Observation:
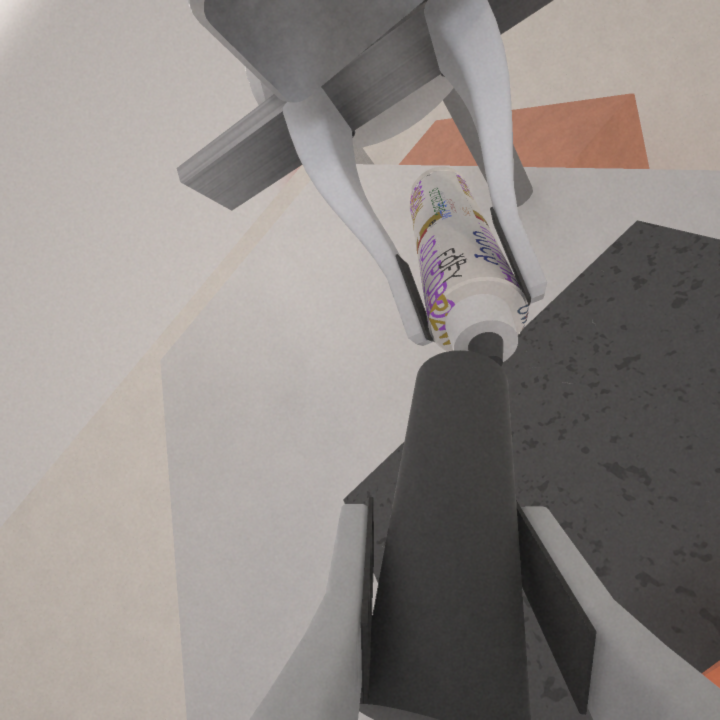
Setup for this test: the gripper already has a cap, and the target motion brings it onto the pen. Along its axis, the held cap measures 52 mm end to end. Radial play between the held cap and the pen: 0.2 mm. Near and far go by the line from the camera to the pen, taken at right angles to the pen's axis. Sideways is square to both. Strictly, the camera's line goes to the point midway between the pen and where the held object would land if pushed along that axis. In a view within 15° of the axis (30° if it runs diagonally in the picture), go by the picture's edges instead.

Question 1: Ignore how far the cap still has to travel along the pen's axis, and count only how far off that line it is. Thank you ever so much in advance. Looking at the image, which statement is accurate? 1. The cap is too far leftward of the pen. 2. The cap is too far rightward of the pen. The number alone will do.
1
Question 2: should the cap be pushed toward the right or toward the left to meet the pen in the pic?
toward the right
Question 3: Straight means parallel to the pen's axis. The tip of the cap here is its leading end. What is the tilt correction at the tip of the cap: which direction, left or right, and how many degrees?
Left, 10°
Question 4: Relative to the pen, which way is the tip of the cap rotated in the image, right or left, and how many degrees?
Right, 10 degrees
